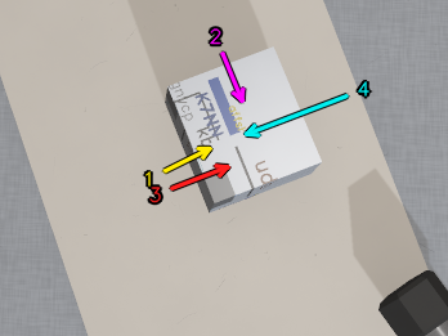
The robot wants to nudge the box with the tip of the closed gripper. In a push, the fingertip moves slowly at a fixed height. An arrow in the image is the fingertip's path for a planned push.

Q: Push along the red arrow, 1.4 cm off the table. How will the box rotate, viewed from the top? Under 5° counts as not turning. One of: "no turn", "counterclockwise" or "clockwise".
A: counterclockwise
